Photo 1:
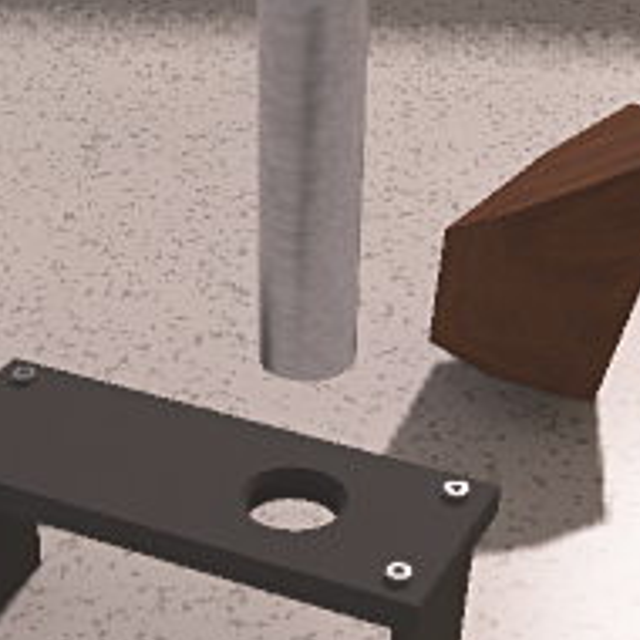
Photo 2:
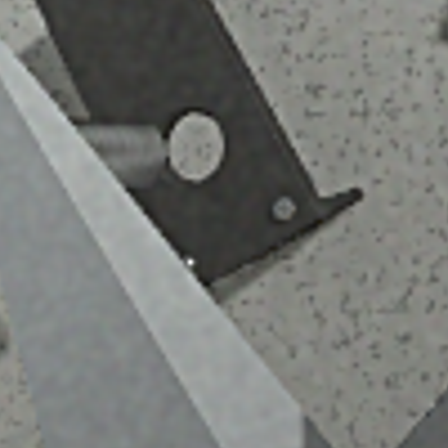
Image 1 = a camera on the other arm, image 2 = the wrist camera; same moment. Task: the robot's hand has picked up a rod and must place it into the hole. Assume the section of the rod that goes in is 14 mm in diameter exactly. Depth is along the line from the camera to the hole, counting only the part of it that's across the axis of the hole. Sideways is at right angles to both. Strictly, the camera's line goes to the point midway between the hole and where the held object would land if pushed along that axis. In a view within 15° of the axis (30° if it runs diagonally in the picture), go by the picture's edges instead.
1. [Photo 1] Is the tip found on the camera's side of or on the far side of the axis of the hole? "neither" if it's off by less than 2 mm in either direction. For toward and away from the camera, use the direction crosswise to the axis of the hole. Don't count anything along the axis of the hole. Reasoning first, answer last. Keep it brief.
Photo 1: tip at (307, 356), hole at (293, 497)
Photo 2: tip at (131, 156), hole at (188, 147)
Let g be the gap along the axis, d the offset away from photo 1's camera, and s the offset to the right in photo 1
s ≈ 0.9 mm
In photo 1 it looks 20.1 mm out along the axis: 0.83 g + 0.56 d = 20.1
In photo 2 it looks 10.2 mm out along the axis: 0.44 g - 0.6 d - 0.67 s = 10.2
Solving: g = 24.3 mm, d = -0.2 mm
Answer: neither
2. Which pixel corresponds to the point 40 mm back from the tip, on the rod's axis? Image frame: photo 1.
(312, 76)
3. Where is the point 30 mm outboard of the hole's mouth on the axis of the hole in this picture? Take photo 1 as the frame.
(302, 320)
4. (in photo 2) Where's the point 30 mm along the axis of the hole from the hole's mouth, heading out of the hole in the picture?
(113, 154)
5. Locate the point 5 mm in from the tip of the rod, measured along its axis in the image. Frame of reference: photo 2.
(117, 156)
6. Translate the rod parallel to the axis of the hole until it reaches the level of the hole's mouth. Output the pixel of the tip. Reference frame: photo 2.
(191, 150)
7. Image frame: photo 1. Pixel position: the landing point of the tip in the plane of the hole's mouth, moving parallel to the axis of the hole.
(299, 498)
